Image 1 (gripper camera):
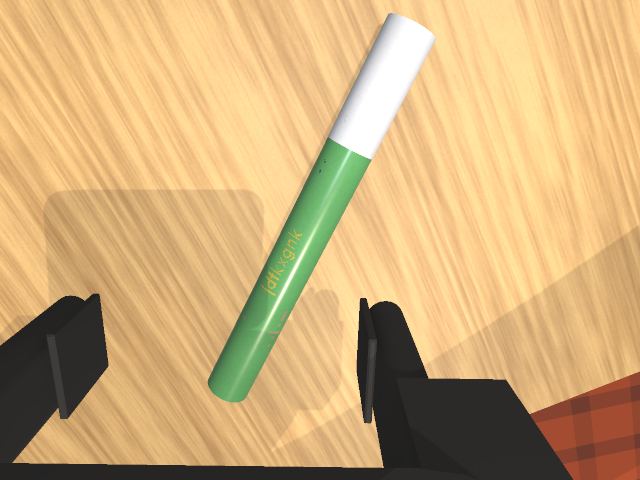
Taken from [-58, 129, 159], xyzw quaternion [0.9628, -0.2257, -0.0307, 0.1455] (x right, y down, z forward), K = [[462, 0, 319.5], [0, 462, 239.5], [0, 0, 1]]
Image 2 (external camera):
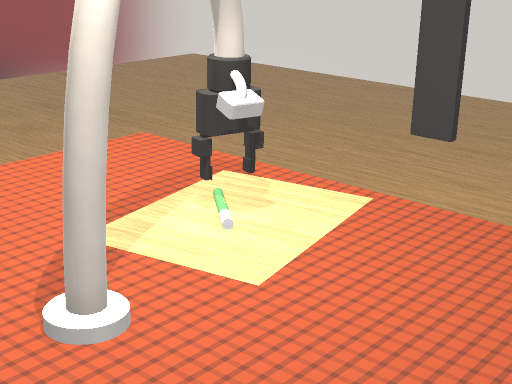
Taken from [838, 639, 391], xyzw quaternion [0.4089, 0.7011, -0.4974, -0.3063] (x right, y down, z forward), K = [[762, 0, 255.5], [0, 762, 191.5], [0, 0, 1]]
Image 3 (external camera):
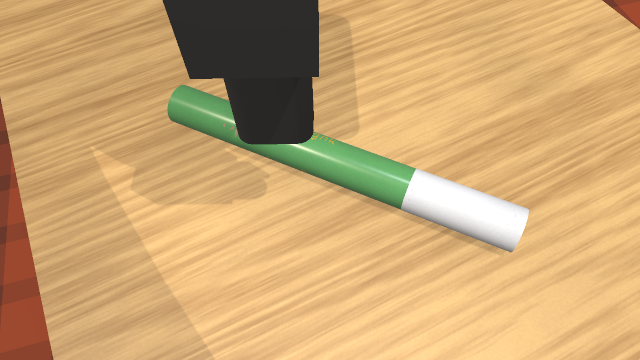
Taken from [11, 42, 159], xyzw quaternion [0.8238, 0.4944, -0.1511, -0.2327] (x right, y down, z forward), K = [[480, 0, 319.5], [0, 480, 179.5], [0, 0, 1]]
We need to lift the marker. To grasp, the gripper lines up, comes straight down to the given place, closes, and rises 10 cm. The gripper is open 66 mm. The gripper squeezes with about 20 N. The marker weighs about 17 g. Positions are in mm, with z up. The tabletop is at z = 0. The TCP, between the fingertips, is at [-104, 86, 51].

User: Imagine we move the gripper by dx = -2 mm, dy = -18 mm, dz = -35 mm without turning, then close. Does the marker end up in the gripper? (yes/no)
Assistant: no

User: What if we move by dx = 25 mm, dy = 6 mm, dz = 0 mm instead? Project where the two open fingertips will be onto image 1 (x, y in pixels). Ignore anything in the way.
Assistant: [177, 271] and [439, 275]

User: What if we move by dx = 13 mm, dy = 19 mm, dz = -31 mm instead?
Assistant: [149, 217] and [361, 221]

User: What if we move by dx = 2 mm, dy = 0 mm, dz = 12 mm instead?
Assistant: [87, 352] and [368, 357]
